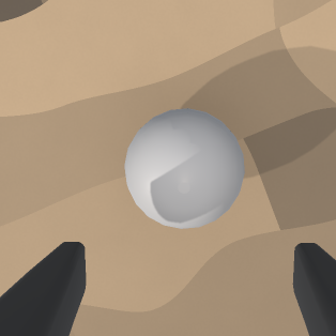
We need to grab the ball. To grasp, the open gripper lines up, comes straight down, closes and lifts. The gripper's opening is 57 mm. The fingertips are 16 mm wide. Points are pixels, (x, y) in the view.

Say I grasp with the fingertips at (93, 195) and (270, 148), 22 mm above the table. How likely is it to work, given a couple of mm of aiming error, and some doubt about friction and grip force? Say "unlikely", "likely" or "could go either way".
likely
